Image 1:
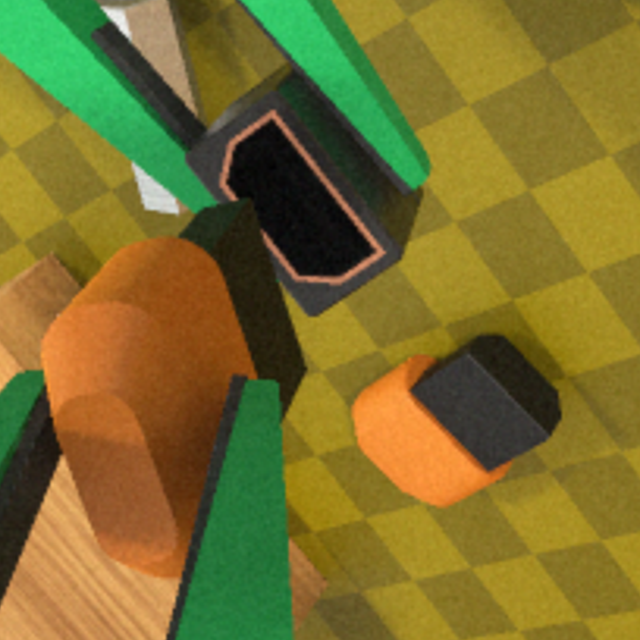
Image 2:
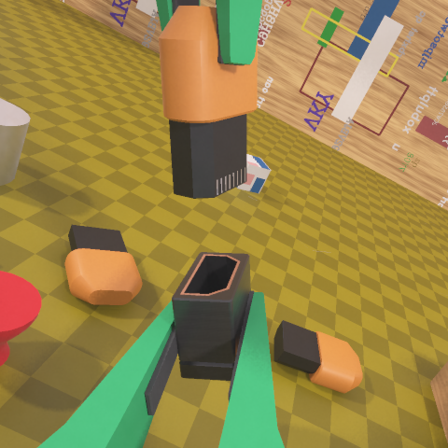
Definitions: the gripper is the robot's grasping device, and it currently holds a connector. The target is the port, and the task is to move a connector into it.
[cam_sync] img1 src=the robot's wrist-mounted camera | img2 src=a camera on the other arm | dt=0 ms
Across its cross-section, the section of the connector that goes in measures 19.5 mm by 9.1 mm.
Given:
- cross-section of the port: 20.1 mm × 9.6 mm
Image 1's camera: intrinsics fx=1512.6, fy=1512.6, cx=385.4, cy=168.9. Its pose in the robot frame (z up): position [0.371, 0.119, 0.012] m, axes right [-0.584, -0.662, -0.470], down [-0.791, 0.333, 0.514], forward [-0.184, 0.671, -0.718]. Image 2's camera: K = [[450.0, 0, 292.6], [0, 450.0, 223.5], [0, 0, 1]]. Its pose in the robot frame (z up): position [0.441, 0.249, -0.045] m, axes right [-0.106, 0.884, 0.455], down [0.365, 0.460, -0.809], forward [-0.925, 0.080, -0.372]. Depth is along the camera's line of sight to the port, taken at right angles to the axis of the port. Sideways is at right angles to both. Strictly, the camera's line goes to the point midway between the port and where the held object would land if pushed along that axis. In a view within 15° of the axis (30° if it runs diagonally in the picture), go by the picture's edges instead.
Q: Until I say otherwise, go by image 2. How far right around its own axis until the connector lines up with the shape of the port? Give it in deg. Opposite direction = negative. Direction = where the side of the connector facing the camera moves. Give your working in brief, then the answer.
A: Across its tip, its midline runs from [200, 183] to [231, 189]
Matched to the port, that would run from [196, 185] to [234, 187]
So it's rolled about 21° left
=> 21
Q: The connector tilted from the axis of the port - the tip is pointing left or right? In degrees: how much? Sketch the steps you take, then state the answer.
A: Tip at [215, 186]
30 mm back along its center line: [212, 52]
If it were straight, that would be at [206, 52]
The difference has a component of 5.6 px right
At about 4.77 px/mm, that's 5.6 / 4.77 = 1.2 mm
Its tail end leans asin(1.2 / 30) = 2° that way, so its tip points left
=> Left, 2 degrees
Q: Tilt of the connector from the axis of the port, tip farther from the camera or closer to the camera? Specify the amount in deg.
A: Farther, 1 degree
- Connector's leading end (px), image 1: [239, 292]
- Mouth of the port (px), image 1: [293, 207]
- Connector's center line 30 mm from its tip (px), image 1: [149, 430]
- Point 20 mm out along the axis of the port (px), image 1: [258, 268]
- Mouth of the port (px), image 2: [213, 273]
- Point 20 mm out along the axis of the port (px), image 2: [208, 200]
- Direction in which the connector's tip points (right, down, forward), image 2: [-0.04, 0.92, 0.39]
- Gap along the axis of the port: 23.5 mm
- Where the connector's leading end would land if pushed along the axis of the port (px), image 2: [221, 273]
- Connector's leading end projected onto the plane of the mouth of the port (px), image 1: [283, 218]
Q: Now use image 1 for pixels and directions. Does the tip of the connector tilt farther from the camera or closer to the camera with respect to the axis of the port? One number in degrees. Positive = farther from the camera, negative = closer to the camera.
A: -2
